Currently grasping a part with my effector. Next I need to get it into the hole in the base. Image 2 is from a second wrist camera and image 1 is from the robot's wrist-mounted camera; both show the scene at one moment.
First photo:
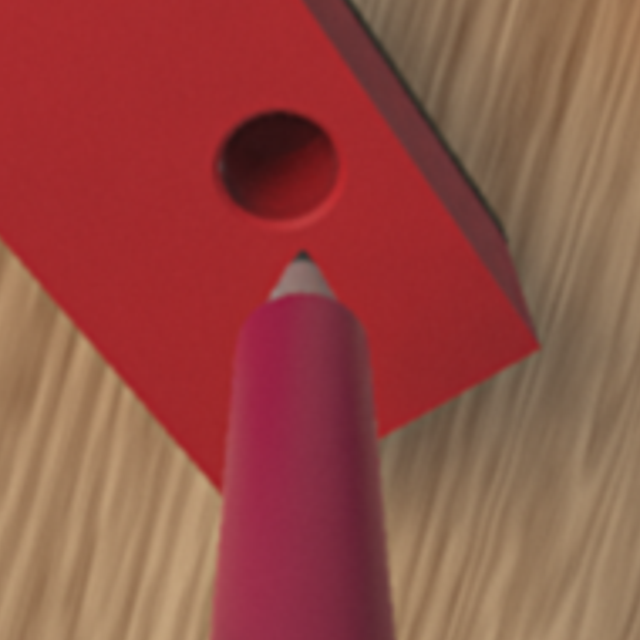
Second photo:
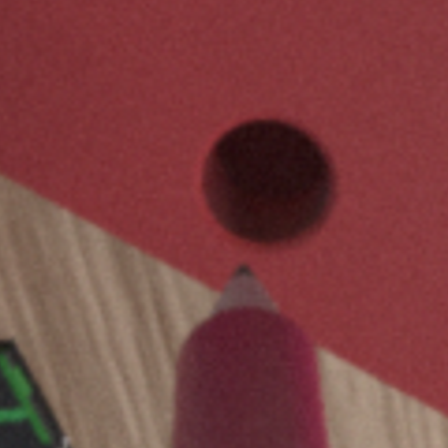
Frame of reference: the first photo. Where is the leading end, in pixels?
(302, 255)
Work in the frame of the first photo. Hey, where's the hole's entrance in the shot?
(279, 170)
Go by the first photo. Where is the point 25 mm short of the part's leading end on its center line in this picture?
(302, 351)
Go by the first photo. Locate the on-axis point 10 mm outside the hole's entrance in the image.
(281, 204)
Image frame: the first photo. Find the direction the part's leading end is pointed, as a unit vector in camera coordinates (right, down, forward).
[0.00, -0.39, 0.92]
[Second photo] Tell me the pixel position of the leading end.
(243, 269)
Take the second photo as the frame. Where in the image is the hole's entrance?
(265, 184)
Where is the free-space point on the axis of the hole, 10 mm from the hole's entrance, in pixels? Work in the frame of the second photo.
(261, 206)
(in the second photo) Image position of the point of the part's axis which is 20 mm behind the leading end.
(246, 347)
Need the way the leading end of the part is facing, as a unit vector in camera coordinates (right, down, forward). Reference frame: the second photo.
[-0.09, -0.35, 0.93]
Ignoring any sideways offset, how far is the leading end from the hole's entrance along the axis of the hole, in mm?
26.6 mm
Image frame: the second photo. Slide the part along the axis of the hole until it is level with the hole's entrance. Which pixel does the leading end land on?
(256, 203)
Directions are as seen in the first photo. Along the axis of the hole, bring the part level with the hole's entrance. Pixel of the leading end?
(295, 158)
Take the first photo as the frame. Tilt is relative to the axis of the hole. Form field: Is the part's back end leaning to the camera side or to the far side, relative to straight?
The back end leans 6° to the camera side.
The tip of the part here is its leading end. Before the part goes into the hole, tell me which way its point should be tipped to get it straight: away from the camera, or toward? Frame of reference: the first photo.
Toward
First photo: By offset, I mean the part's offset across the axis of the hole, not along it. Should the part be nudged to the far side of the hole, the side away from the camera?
Yes
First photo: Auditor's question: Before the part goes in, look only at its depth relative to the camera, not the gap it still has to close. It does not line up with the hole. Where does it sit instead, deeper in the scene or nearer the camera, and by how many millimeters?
Nearer the camera, 1.5 mm
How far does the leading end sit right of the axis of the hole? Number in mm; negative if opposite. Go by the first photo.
2.1
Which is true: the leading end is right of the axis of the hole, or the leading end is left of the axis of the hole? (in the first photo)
right
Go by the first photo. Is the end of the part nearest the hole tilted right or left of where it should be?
right
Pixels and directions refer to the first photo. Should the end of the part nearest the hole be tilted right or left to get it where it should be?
left
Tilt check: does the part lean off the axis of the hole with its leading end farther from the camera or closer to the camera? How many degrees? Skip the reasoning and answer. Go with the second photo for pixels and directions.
3° closer
